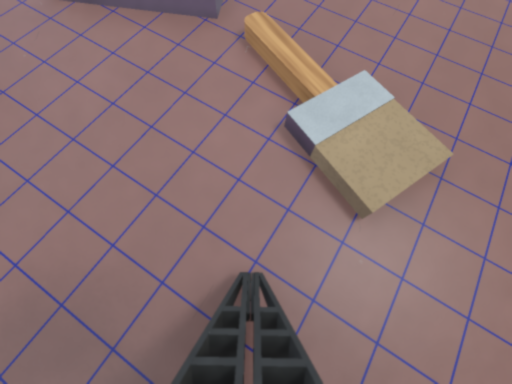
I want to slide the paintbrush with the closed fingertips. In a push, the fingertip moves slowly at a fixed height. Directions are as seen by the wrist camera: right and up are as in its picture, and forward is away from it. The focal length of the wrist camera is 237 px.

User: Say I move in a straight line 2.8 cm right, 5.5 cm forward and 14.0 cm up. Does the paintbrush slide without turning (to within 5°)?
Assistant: No
